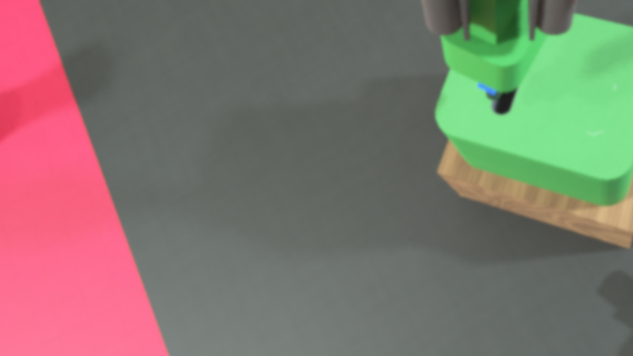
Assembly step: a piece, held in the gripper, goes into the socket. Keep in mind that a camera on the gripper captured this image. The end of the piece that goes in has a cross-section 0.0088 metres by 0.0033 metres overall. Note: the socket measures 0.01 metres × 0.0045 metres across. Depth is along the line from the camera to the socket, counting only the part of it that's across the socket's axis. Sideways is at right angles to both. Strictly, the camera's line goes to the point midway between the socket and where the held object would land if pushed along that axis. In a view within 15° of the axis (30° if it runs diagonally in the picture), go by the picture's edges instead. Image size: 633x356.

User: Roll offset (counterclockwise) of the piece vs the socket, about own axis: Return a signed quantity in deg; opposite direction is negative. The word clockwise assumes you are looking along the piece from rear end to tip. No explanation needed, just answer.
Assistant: -9
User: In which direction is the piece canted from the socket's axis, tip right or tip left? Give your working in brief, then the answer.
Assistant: Tip at (498, 84)
30 mm back along its center line: (498, 17)
If it were straight, that would be at (474, 25)
The difference has a component of 25.4 px right
At about 5.51 px/mm, that's 25.4 / 5.51 = 4.6 mm
Its rear end leans asin(4.6 / 30) = 9° that way, so its tip points left
So: left
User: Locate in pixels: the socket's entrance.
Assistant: (505, 94)
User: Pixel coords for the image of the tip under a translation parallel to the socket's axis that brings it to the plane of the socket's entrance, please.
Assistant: (505, 101)
